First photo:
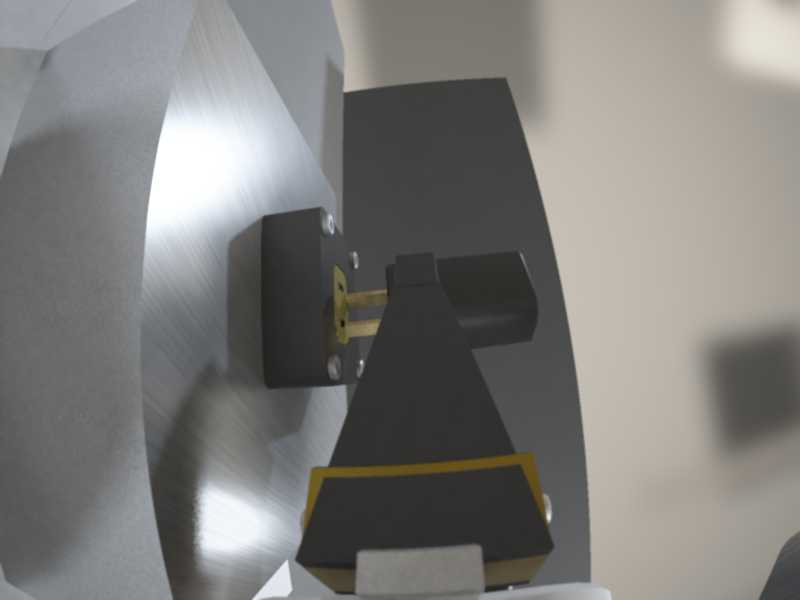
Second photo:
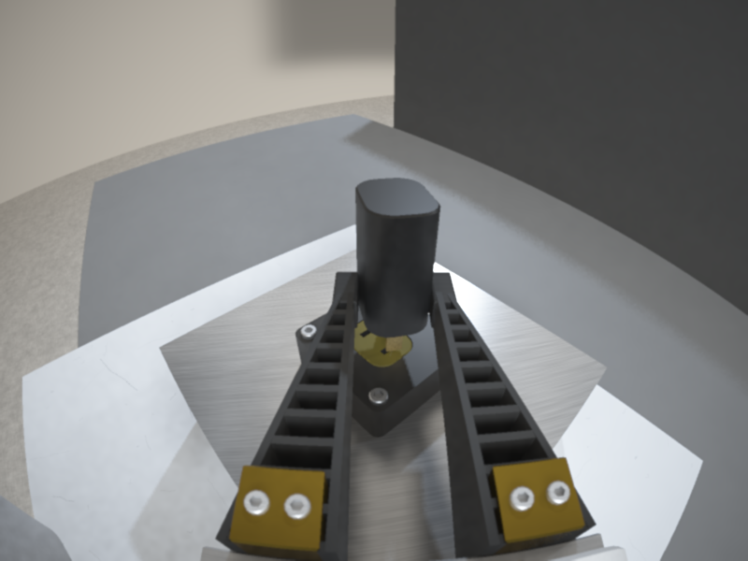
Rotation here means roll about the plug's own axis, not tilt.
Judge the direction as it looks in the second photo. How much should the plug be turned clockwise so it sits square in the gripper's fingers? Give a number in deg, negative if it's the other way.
+12
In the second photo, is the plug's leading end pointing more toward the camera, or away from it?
Away
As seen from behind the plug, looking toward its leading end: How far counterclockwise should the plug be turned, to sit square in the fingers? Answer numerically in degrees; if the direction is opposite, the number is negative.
-12
